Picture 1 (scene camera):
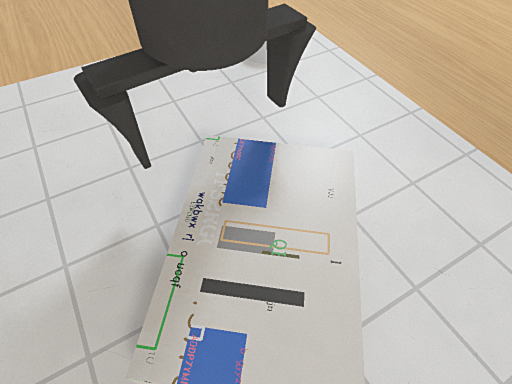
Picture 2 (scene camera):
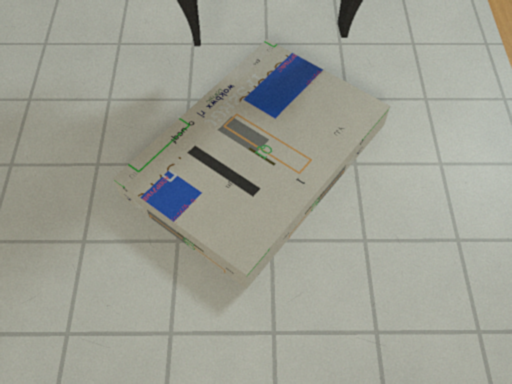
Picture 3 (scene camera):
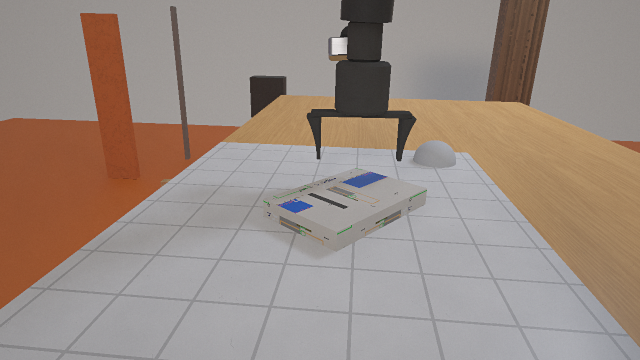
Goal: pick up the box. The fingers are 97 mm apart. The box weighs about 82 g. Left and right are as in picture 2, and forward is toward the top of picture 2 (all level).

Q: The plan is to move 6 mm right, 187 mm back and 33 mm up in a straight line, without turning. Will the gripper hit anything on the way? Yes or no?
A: No
